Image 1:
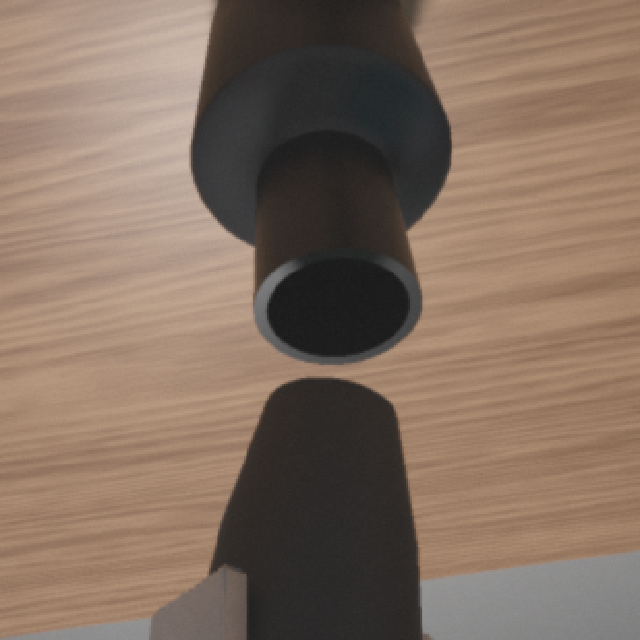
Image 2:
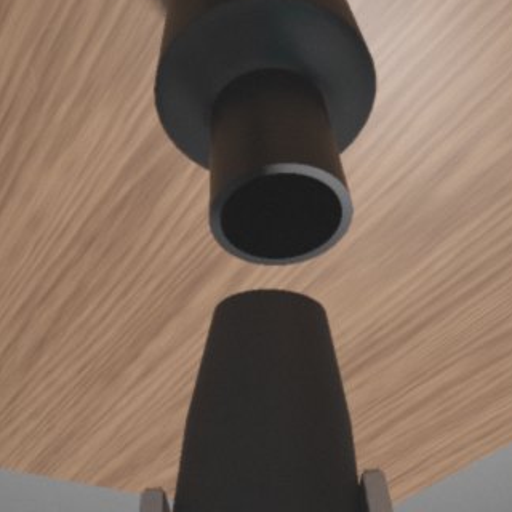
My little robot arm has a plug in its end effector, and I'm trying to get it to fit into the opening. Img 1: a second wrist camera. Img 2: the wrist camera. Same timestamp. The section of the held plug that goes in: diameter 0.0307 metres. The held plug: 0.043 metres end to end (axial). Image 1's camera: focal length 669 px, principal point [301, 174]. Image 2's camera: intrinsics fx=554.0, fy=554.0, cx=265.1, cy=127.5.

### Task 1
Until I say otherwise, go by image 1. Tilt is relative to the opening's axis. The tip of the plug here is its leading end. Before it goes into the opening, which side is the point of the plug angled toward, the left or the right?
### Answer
It's angled toward the right.
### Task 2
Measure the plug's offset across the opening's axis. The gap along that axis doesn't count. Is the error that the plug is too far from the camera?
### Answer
No
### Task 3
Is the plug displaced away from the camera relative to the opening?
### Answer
No
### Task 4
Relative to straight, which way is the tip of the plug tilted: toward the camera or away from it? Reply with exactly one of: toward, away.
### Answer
toward
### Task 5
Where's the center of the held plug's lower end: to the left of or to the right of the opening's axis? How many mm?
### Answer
3.5 mm left
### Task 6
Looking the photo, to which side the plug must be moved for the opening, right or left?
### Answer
Right
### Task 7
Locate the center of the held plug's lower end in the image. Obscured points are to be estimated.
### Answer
[330, 416]
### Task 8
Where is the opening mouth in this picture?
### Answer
[338, 310]
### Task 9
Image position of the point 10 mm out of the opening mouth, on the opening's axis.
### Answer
[342, 347]
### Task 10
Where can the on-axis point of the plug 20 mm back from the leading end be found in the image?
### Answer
[319, 532]
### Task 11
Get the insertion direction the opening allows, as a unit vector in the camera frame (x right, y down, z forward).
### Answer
[-0.04, -0.59, 0.80]
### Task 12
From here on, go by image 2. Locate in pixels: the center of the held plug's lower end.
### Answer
[269, 316]
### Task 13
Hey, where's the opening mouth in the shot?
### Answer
[281, 218]
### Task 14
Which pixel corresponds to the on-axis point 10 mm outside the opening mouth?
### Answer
[285, 249]
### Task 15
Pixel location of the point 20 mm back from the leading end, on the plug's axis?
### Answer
[268, 418]
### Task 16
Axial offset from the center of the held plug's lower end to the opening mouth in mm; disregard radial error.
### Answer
27.9 mm
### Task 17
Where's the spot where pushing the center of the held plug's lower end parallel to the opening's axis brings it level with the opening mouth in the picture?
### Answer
[261, 220]
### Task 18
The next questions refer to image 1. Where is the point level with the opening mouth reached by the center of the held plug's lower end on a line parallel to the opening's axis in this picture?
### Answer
[321, 300]
